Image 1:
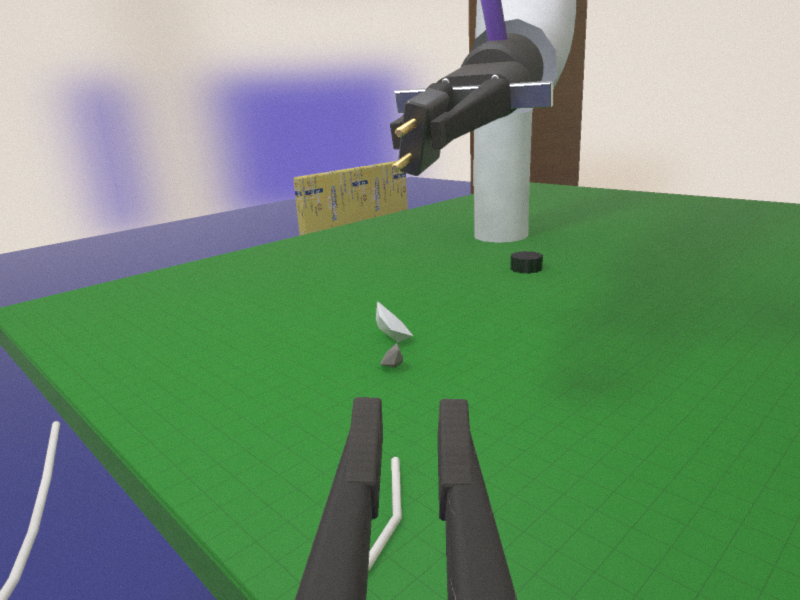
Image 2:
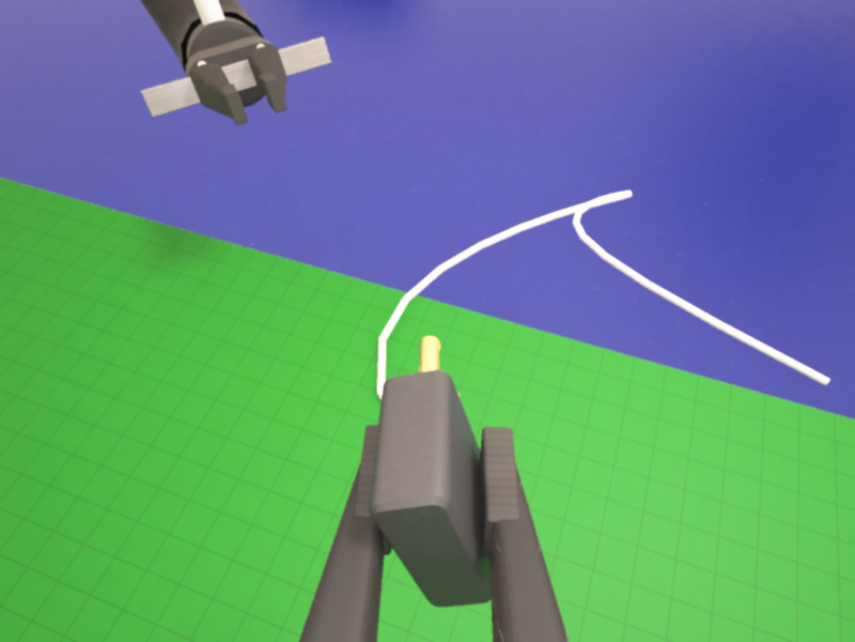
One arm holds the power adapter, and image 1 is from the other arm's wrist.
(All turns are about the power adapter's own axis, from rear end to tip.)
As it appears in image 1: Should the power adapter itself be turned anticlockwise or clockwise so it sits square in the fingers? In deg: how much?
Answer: anticlockwise, 16°
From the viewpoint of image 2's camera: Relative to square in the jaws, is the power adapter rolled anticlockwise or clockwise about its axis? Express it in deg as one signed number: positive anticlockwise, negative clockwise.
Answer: 16
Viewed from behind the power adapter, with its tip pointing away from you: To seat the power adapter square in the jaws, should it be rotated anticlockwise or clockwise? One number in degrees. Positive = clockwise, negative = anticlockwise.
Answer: 16
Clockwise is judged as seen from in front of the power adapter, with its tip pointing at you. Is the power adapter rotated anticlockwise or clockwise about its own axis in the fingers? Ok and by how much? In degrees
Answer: clockwise, 16°
